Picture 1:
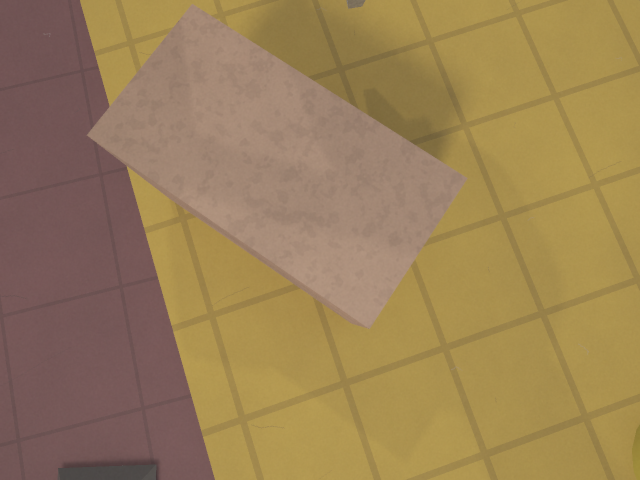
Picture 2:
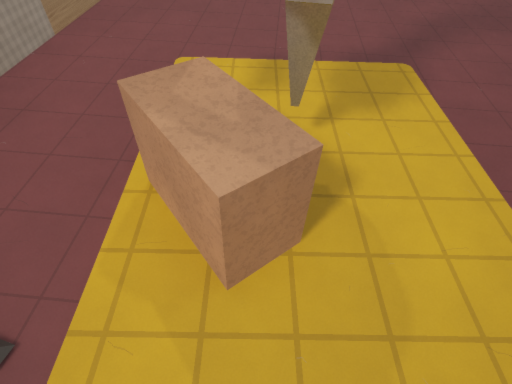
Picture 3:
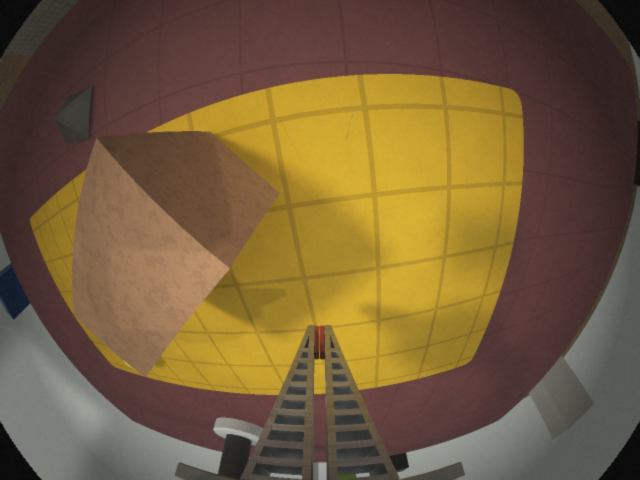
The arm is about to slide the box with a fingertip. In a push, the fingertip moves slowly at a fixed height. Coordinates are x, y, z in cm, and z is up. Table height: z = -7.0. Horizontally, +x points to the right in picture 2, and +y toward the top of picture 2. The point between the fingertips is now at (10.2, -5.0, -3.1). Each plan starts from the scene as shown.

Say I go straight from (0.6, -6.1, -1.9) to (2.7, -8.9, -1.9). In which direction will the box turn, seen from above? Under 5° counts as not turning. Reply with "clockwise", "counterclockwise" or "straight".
straight

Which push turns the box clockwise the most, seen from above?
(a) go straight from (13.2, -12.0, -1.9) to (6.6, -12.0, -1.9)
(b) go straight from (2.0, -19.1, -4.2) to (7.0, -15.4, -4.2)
(a)

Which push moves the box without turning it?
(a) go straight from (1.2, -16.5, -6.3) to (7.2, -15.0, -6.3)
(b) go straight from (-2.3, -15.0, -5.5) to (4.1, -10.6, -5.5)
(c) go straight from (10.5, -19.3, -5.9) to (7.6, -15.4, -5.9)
(c)

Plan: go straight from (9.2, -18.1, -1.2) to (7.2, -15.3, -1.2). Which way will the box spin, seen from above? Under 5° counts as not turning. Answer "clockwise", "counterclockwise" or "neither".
neither

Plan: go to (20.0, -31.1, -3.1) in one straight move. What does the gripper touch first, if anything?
Nothing
